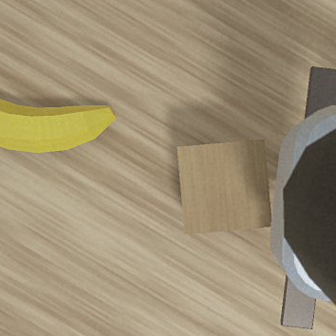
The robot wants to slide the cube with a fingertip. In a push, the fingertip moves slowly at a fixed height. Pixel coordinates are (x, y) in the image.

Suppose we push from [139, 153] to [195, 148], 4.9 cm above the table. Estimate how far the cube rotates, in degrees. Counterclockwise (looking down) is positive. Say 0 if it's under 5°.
-18
